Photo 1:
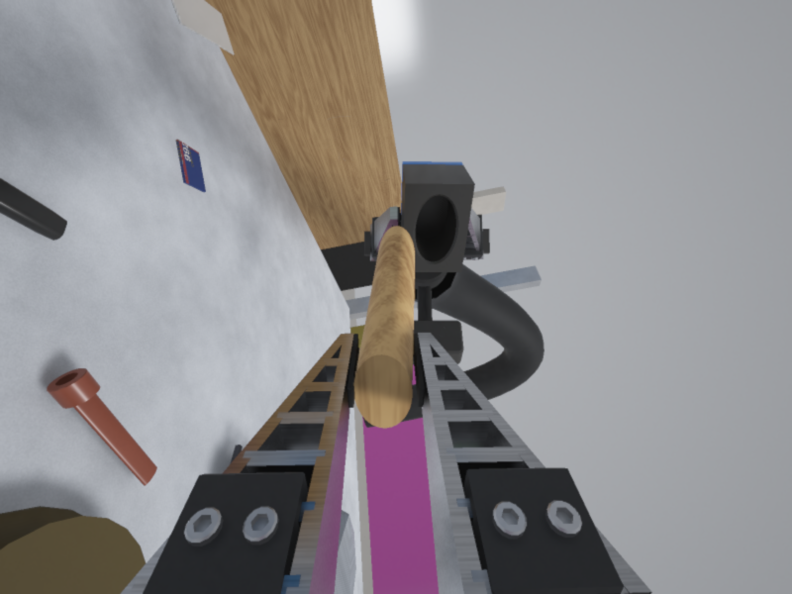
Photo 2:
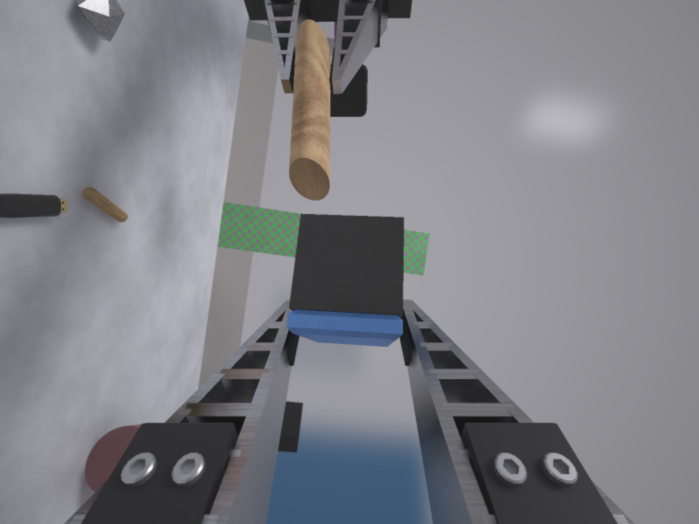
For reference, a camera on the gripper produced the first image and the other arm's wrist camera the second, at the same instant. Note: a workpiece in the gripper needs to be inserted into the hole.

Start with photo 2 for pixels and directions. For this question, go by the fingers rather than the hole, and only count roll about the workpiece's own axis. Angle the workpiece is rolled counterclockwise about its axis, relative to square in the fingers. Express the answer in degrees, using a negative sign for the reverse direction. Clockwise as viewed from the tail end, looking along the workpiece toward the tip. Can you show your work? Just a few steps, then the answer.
Across its tip, its midline runs from (291, 182) to (329, 180)
Square in the fingers, that would run from (291, 182) to (329, 180)
So it's rolled about 0°
So: 0

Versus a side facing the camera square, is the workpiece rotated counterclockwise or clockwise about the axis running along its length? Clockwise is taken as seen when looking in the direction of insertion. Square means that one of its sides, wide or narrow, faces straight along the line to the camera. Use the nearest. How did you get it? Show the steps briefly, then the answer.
Across its tip, its midline runs from (291, 182) to (329, 180)
Square to the camera, that would run from (290, 180) to (329, 182)
So it's rolled about 11° clockwise
So: clockwise

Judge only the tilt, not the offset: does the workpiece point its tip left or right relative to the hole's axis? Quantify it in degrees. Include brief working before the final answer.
Tip at (310, 181)
50 mm back along its center line: (312, 87)
If it were straight, that would be at (321, 87)
The difference has a component of 8.6 px left
At about 2.19 px/mm, that's 8.6 / 2.19 = 3.9 mm
Its tail end leans asin(3.9 / 50) = 4° that way, so its tip points right
So: 4° right

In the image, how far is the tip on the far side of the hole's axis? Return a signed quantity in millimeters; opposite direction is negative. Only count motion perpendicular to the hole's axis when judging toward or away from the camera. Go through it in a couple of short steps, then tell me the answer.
Photo 2: tip at (310, 181), hole at (355, 243)
Photo 1: tip at (396, 259), hole at (435, 231)
Let g be the gap along the axis, d the offset away from photo 2's camera, and s the offset to the right in photo 2
s ≈ -19.9 mm
In photo 2 it looks 24.3 mm out along the axis: 0.93 g - 0.36 d - 0.03 s = 24.3
In photo 1 it looks 6.8 mm out along the axis: 0.46 g - 0.88 d + 0.14 s = 6.8
Solving: g = 26.7 mm, d = 3.0 mm
So: 3.0

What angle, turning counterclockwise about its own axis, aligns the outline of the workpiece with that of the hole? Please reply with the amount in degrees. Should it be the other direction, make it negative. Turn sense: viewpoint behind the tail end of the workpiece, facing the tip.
0

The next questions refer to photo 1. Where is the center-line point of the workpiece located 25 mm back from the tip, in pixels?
(393, 294)

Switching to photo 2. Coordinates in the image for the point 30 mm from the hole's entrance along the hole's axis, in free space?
(359, 175)

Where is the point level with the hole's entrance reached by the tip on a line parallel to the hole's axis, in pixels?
(302, 241)

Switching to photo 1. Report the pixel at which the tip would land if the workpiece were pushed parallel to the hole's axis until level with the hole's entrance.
(395, 231)

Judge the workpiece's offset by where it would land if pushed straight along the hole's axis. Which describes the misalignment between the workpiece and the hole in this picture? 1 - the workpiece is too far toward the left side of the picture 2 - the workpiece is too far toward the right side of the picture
1

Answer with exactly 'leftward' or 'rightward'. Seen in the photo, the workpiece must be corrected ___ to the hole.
rightward
